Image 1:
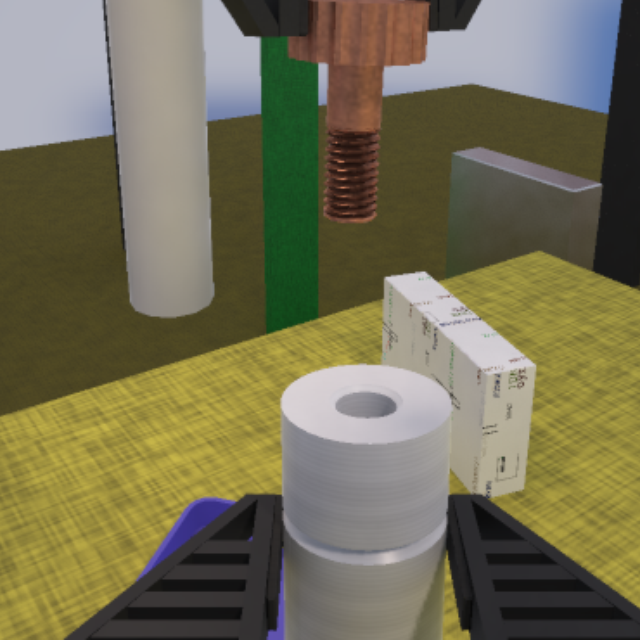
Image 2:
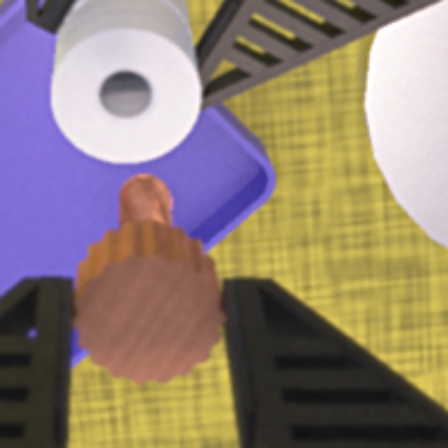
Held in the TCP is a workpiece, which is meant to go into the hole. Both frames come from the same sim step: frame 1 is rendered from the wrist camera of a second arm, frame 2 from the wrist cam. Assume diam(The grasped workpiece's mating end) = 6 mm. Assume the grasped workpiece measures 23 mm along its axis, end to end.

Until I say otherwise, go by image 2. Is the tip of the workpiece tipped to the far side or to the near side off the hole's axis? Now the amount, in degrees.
far side, 3 deg
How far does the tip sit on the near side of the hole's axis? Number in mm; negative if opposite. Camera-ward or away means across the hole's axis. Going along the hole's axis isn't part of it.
-0.9
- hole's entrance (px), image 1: x=366, y=400
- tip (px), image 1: x=349, y=216
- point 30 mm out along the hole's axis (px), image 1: x=369, y=147
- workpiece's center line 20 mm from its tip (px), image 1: x=357, y=30
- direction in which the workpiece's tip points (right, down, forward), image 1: [-0.03, 0.95, 0.30]
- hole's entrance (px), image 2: x=125, y=97
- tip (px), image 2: x=144, y=195
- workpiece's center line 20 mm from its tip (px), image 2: x=147, y=300
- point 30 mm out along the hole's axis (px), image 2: x=128, y=227
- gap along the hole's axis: 22.4 mm
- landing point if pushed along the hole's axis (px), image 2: x=140, y=102
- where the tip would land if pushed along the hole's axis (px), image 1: x=348, y=401
